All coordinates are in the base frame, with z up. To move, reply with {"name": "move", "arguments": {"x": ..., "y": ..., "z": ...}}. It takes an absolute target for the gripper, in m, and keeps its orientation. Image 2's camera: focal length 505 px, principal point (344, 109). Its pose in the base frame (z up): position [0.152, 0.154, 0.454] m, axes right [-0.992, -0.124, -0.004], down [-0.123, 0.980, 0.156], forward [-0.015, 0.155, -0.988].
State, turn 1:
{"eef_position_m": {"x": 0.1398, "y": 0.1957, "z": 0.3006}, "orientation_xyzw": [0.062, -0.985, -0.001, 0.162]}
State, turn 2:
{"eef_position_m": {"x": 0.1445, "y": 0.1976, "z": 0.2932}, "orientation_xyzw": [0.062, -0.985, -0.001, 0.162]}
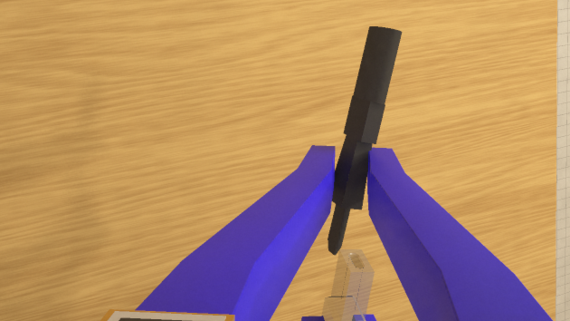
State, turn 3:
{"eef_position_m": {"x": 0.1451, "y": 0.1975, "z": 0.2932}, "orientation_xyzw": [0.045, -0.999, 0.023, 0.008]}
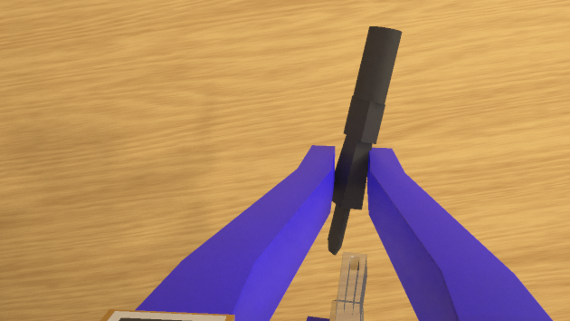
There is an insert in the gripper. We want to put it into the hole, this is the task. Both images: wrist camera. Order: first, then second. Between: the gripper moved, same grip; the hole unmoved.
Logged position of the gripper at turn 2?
{"x": 0.1445, "y": 0.1976, "z": 0.2932}
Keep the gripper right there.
{"name": "move", "arguments": {"x": 0.1451, "y": 0.1975, "z": 0.2932}}
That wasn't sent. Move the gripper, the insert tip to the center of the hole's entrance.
{"name": "move", "arguments": {"x": 0.1376, "y": 0.1985, "z": 0.2966}}
